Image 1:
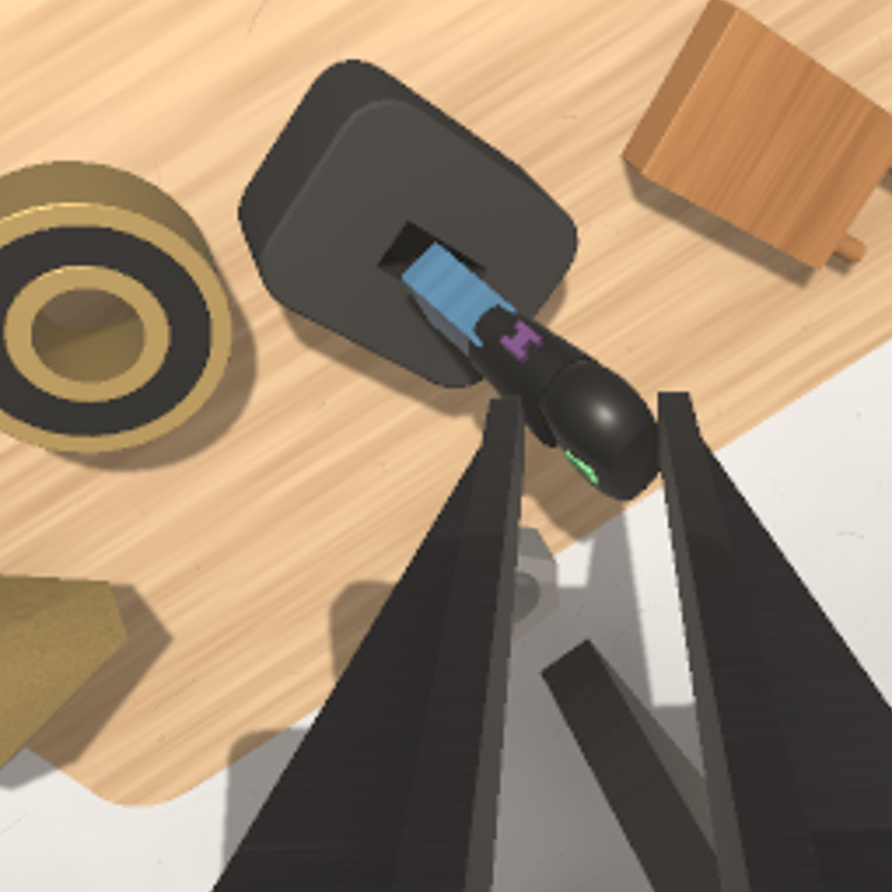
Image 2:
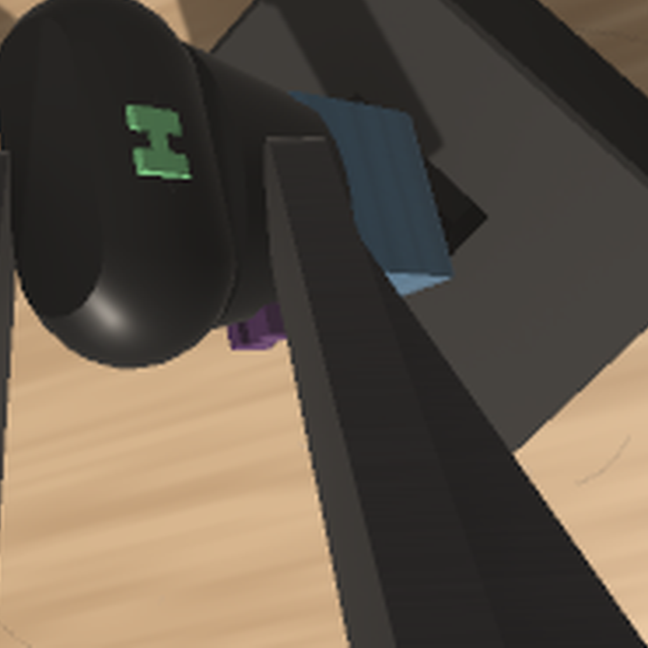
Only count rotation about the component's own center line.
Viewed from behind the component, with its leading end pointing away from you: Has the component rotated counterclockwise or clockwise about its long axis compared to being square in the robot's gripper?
counterclockwise
